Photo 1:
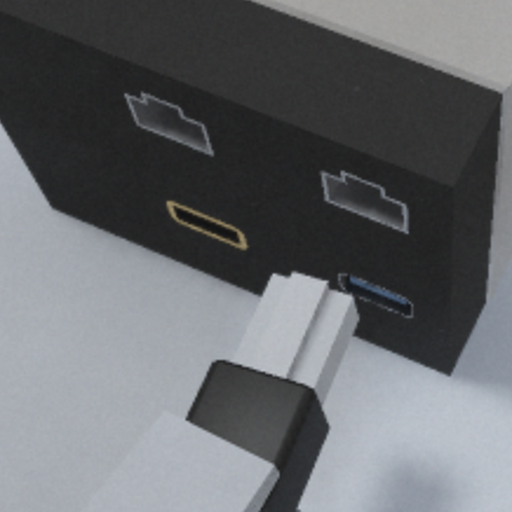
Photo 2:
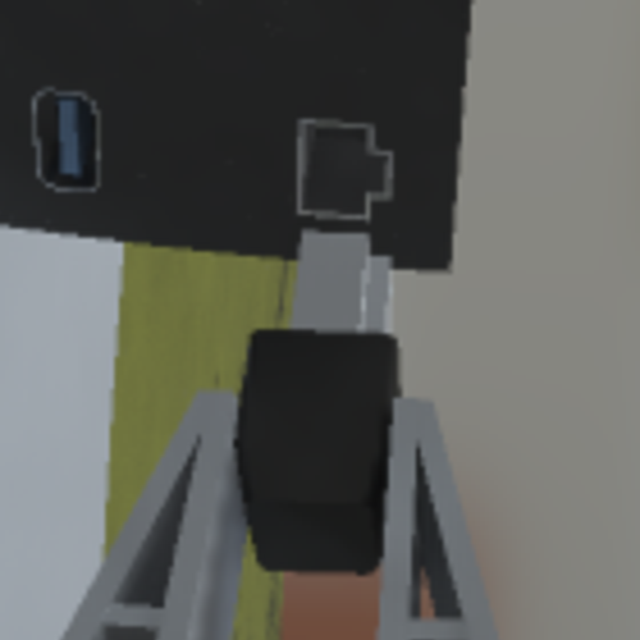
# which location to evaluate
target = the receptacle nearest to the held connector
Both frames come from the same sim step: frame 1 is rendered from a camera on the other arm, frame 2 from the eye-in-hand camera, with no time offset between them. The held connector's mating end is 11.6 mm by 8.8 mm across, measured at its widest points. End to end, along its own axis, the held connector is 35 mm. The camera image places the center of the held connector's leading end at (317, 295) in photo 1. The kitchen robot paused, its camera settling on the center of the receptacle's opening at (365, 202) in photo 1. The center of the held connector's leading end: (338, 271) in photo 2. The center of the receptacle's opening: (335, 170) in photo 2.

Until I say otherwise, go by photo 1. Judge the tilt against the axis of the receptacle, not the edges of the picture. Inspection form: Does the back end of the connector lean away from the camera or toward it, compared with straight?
The back end leans 2.2° toward the camera.
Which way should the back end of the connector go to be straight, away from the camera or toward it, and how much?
Away from the camera, 2.2 degrees.
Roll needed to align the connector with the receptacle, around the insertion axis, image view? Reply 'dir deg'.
cw 4.1
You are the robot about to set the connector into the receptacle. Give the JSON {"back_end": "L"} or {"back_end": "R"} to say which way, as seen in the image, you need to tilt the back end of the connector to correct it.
{"back_end": "L"}
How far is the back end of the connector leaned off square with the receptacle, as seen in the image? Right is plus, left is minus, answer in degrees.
5.0°
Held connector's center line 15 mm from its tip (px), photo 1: (274, 392)
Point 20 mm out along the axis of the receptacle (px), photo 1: (300, 318)
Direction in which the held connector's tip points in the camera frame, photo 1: [0.33, -0.85, 0.42]
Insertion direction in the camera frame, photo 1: [0.42, -0.82, 0.39]
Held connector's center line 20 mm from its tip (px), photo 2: (324, 415)
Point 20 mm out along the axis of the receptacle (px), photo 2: (318, 283)
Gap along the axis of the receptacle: 16.6 mm
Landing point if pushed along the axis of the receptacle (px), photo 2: (349, 178)
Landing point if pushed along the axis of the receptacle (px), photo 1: (370, 199)
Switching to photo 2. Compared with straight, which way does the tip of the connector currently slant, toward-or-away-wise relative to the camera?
Toward the camera
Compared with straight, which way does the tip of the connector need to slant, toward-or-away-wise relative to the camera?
Away from the camera
